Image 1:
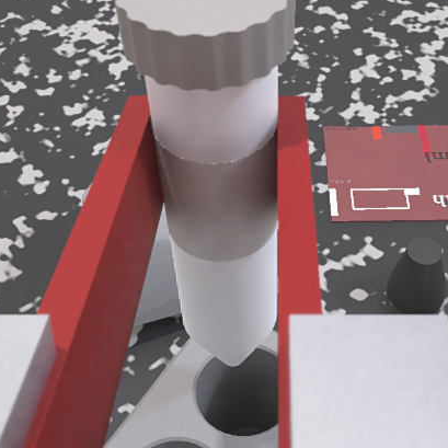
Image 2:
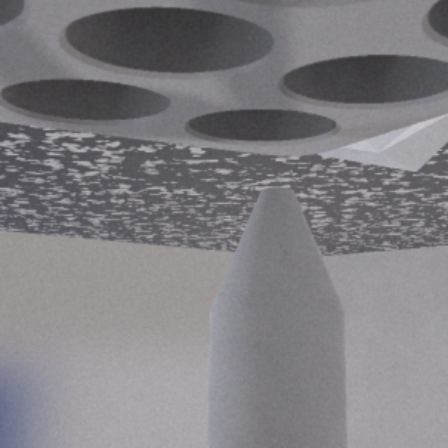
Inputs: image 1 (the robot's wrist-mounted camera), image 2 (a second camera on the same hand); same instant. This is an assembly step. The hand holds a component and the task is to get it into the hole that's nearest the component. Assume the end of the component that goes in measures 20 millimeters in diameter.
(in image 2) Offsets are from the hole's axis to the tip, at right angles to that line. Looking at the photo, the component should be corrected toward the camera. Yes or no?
Yes

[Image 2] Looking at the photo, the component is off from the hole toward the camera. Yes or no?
No

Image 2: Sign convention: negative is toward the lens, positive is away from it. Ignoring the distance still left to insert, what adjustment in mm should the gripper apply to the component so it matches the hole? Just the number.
-2.8

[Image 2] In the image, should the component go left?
Yes

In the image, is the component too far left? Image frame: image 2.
No

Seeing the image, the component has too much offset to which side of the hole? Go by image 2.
The right
